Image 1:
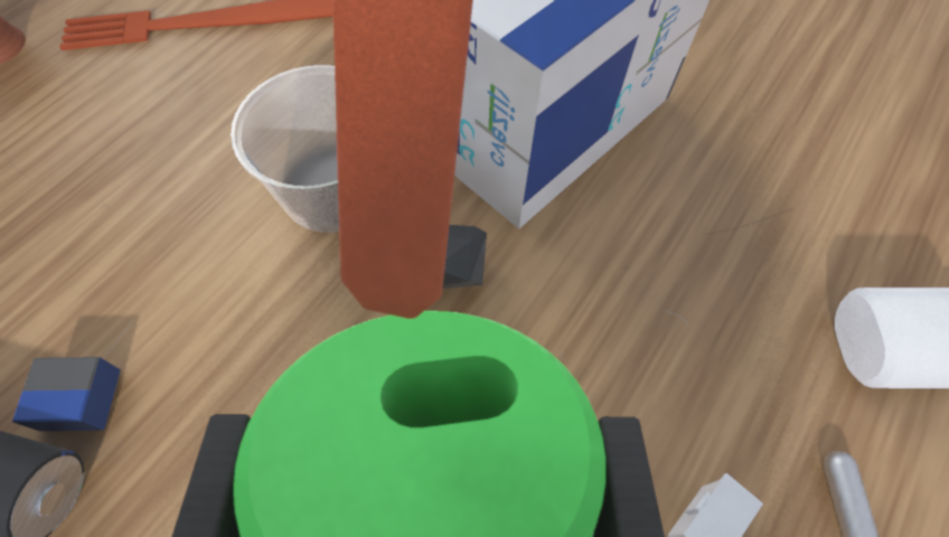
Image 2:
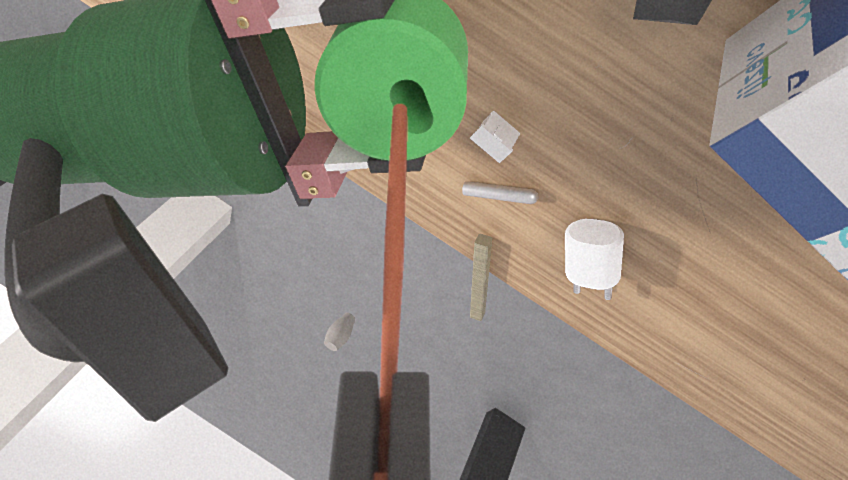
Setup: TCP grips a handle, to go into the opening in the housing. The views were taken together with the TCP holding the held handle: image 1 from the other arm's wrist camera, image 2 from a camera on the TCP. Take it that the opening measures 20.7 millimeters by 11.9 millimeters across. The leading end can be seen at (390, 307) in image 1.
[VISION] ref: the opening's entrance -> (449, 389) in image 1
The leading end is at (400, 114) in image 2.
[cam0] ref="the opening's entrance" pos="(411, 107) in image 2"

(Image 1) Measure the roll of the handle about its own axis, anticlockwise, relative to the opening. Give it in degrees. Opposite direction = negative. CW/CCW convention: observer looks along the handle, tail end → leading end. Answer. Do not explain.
-20
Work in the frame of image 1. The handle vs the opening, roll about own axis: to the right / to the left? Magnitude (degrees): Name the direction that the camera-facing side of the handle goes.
20 deg left
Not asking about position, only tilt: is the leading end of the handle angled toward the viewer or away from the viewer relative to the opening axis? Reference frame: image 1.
Toward
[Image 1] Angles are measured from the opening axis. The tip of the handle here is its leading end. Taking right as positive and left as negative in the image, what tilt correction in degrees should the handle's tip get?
7°
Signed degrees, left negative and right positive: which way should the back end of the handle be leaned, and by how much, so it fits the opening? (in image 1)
-7°
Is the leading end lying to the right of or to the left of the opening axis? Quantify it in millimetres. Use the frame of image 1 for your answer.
7.3 mm left
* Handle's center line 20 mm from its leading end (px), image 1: (395, 172)
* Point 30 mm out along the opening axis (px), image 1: (443, 231)
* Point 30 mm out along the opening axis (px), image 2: (402, 157)
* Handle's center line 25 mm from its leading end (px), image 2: (398, 168)
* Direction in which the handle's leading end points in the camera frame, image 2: [0.01, -0.73, 0.68]
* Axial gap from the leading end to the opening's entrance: 17.8 mm
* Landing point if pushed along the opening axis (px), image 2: (406, 88)
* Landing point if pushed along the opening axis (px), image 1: (401, 391)
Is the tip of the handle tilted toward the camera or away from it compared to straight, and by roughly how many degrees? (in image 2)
Toward the camera, 5°
